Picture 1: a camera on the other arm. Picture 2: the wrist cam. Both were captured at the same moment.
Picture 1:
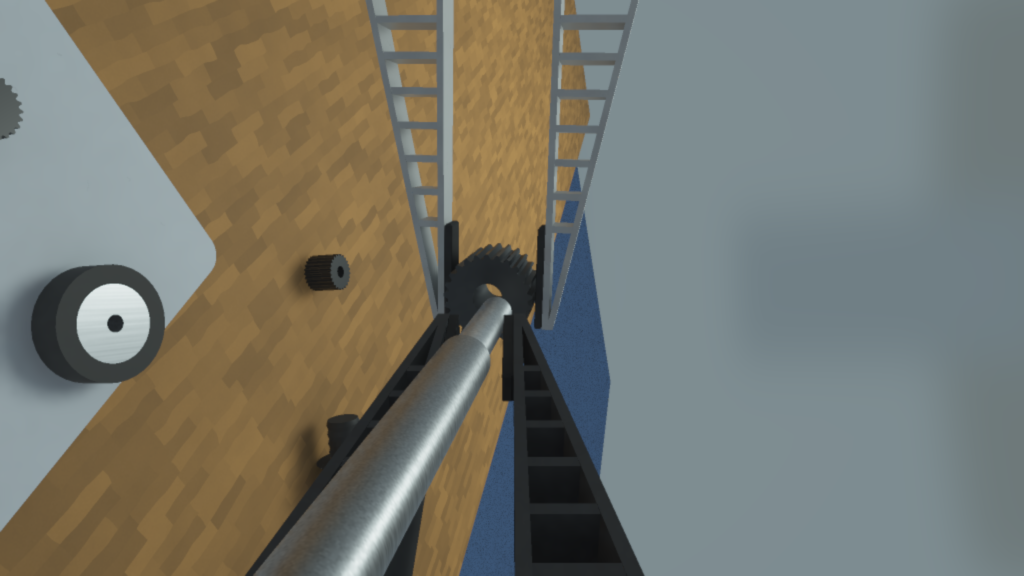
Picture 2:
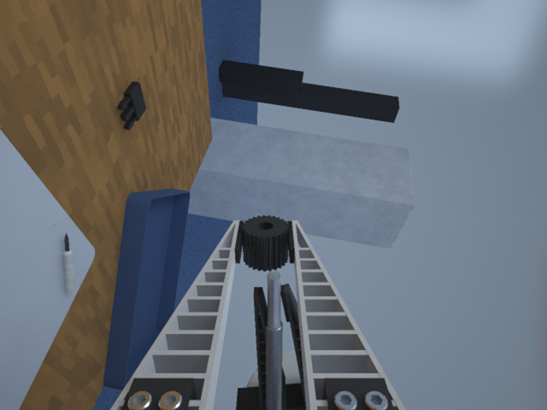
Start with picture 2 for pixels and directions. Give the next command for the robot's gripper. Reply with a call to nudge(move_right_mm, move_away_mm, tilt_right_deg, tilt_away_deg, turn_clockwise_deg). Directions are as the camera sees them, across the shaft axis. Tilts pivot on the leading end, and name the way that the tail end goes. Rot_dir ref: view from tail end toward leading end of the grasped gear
nudge(4.4, 0.1, 0, 0, 0)
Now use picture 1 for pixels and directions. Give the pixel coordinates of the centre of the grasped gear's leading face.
(487, 298)
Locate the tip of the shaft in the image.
(496, 311)
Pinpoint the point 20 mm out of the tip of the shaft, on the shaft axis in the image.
(509, 292)
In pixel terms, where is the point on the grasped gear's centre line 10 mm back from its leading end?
(494, 290)
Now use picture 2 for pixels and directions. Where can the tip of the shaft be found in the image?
(274, 275)
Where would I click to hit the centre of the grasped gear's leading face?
(265, 258)
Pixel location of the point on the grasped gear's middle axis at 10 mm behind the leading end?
(265, 241)
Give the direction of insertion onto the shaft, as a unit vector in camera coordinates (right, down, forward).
[0.00, 0.90, 0.44]
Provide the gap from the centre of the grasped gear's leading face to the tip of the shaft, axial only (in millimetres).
11.1
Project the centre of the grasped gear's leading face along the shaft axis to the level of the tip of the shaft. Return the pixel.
(265, 275)
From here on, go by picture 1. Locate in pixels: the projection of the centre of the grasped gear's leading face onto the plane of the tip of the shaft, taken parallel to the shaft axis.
(478, 310)
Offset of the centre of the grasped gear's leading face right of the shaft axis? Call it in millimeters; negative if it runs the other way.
-4.4
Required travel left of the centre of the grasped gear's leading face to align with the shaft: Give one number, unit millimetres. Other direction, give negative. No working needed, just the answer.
-4.4
